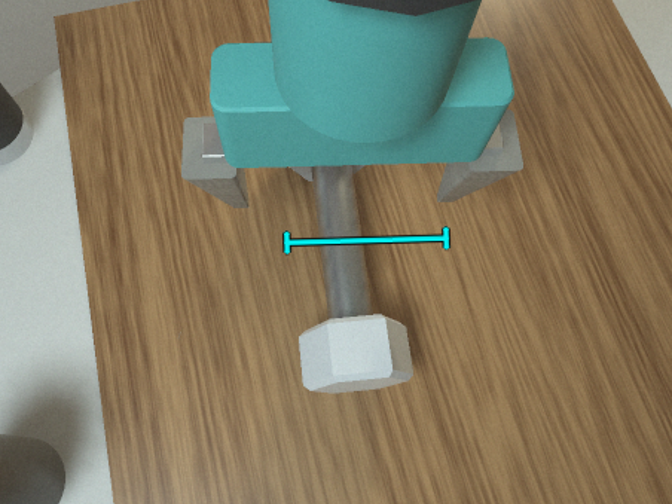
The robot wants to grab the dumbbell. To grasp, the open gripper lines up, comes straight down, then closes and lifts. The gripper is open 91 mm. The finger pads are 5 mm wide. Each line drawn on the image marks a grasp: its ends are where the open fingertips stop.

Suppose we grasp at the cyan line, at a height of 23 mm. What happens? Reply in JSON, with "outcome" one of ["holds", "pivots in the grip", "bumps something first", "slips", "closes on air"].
{"outcome": "holds"}
